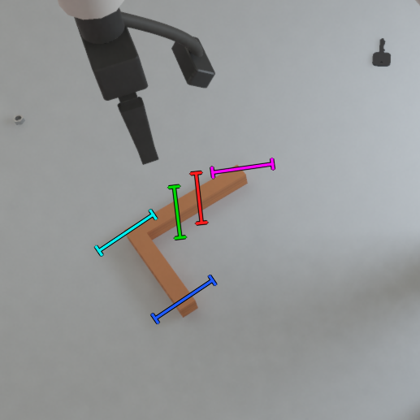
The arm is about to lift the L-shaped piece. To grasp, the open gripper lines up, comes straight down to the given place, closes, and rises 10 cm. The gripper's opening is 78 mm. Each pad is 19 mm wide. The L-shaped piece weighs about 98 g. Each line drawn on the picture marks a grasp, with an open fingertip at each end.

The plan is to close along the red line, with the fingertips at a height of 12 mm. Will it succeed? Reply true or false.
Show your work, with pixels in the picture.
Open fingertips: [196, 173] and [201, 222]
Way in: clear.
The fingers overlap it by 8 mm from their tips.
Width at the pads: 31 mm
Once gripped, the pads press on it head-on.
Weight: about 98 g
Center of mass: [178, 233], 53 mm horizontally from the middle of where it's gripped
The pads can hold that.
Answer: true
